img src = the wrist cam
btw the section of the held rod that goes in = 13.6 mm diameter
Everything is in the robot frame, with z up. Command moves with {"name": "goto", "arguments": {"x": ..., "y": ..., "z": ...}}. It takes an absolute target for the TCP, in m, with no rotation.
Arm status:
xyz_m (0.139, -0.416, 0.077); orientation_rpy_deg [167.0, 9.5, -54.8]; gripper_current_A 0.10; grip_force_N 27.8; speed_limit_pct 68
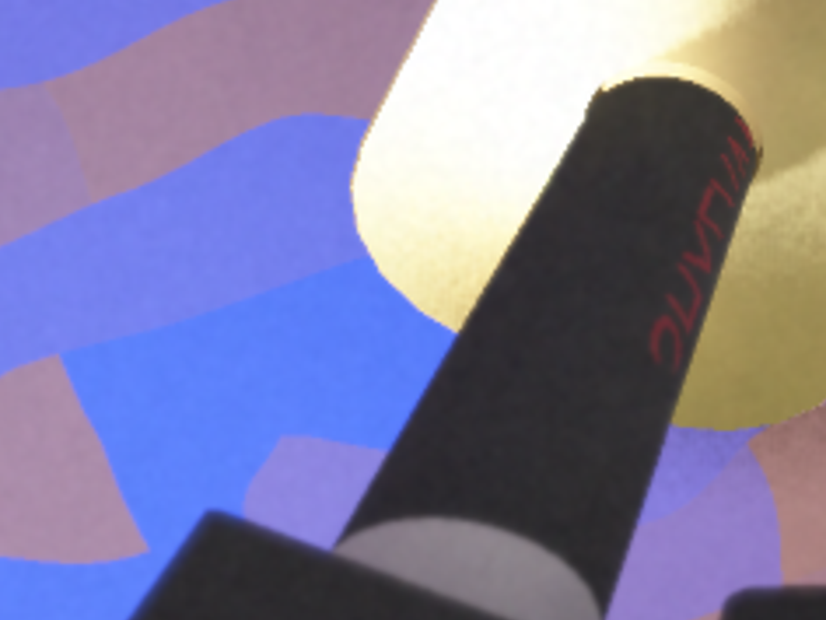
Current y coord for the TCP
-0.416
